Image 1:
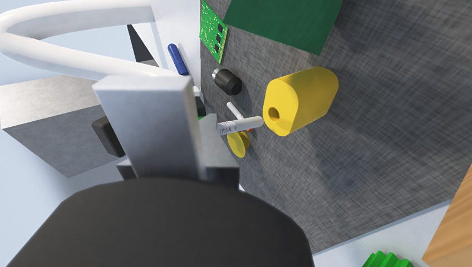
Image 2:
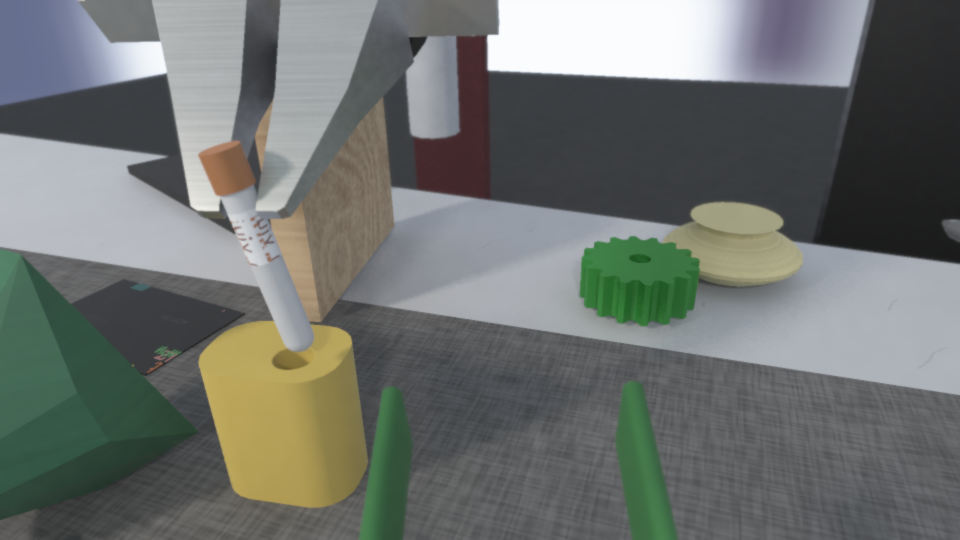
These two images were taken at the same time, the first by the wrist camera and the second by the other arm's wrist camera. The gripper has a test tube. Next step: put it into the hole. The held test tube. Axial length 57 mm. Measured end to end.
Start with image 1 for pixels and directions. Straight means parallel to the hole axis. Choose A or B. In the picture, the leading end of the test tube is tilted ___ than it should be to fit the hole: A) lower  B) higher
A

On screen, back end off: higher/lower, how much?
Higher, 9°

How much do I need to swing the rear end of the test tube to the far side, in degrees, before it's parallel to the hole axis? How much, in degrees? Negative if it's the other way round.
6

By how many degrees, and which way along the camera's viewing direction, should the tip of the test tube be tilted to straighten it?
6° toward the camera

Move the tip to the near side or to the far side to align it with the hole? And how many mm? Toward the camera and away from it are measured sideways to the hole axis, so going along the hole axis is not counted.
7.6 mm to the near side

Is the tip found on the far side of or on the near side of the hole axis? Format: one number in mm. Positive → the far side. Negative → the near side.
7.6
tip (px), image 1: (262, 120)
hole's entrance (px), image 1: (273, 114)
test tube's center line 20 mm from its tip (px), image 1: (241, 124)
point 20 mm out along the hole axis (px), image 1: (253, 123)
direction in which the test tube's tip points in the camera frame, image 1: [0.81, -0.19, 0.56]
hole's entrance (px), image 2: (293, 357)
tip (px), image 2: (303, 348)
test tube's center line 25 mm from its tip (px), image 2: (269, 269)
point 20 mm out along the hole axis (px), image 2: (282, 295)
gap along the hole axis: 6.4 mm
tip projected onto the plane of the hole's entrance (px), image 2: (306, 368)
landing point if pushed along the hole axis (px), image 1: (268, 118)

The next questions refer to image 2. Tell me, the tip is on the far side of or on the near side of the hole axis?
near side

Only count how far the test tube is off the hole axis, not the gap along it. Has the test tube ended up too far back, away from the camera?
No

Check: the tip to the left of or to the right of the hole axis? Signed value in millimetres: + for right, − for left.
3.0
